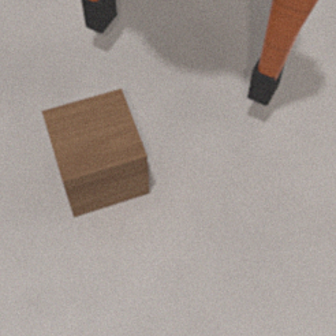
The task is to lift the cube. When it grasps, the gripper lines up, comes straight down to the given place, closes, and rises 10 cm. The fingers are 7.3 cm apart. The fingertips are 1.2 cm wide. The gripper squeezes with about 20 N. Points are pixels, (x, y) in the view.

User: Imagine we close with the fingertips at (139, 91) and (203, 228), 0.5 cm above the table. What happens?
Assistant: The fingers miss it, and close on air.
